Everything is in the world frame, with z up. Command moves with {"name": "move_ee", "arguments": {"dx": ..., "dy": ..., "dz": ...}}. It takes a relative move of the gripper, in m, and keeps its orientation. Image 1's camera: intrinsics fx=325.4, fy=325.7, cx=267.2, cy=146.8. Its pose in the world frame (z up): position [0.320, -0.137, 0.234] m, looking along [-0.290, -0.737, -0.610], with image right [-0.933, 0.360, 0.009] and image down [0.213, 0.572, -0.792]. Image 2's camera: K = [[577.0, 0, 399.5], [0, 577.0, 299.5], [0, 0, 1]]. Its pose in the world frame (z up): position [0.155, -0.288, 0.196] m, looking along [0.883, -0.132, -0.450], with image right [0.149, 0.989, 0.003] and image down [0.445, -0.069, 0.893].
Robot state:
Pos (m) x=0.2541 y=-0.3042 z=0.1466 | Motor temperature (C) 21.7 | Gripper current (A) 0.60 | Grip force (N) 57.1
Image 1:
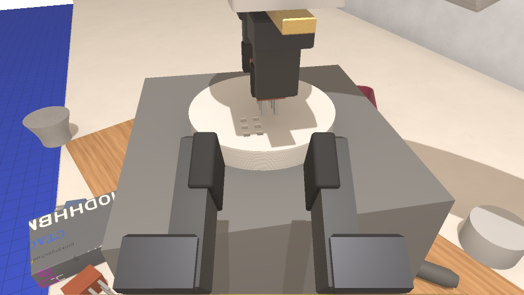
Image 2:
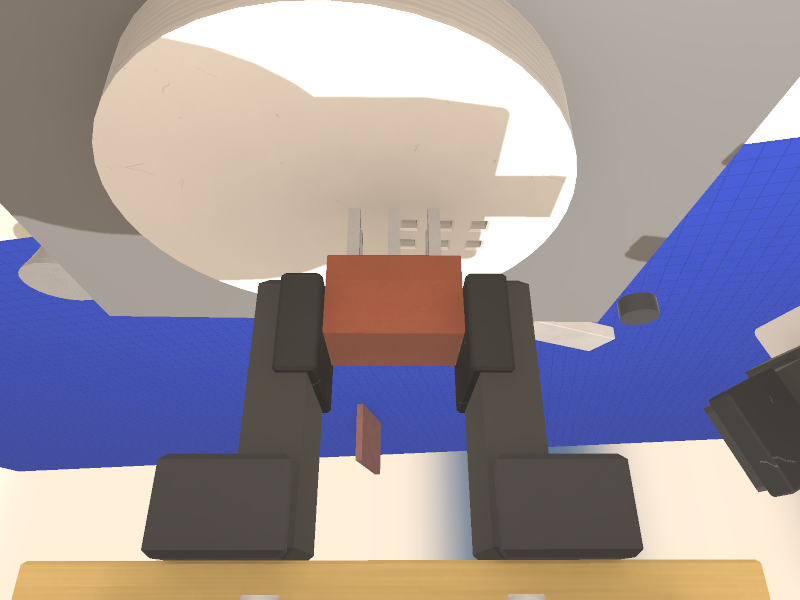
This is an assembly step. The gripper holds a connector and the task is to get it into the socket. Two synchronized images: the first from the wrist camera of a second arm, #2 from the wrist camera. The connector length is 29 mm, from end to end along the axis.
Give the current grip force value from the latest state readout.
57.1 N
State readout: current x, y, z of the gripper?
x=0.2541 y=-0.3042 z=0.1466
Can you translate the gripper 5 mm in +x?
{"name": "move_ee", "arguments": {"dx": 0.0050, "dy": 0.0000, "dz": 0.0000}}
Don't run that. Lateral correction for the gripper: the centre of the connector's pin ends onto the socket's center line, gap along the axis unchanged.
{"name": "move_ee", "arguments": {"dx": 0.0137, "dy": 0.0092, "dz": 0.0000}}
